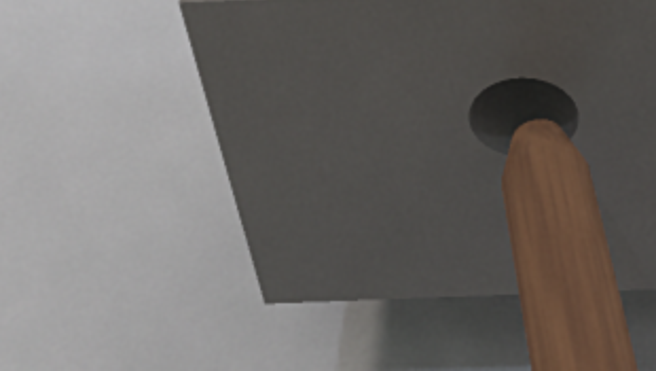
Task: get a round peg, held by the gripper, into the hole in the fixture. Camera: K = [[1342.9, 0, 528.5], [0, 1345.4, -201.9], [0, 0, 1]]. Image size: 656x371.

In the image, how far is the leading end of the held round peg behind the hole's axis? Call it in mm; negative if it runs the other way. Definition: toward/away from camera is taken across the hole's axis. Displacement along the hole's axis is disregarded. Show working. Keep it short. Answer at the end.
Leading end at (537, 138), hole at (523, 118)
Gap along the axis ≈ 2.3 mm
Pushed straight in, it lands at (537, 118)
Its miss has a component of 0.4 px toward the viewer
Scale that way ≈ 8.29 px/mm
Offset = 0.4 / 8.29 = 0.0 mm
Answer: 0.0
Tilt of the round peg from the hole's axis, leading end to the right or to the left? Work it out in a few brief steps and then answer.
Leading end at (537, 138)
20 mm back along its center line: (578, 341)
If it were straight, that would be at (535, 346)
The difference has a component of 43.4 px to the right
At about 13.82 px/mm, that's 43.4 / 13.82 = 3.1 mm
Its back end leans asin(3.1 / 20) = 9° that way, so its leading end points to the left
Answer: Left
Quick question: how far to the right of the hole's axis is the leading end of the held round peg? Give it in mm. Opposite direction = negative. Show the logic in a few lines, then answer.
Leading end at (537, 138), hole at (523, 118)
Gap along the axis ≈ 2.3 mm
Pushed straight in, it lands at (537, 118)
Its miss has a component of 14.0 px to the right
Scale that way ≈ 11.57 px/mm
Offset = 14.0 / 11.57 = 1.2 mm
Answer: 1.2
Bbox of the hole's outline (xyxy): [468, 77, 578, 156]
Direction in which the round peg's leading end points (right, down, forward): [-0.14, -0.52, 0.84]
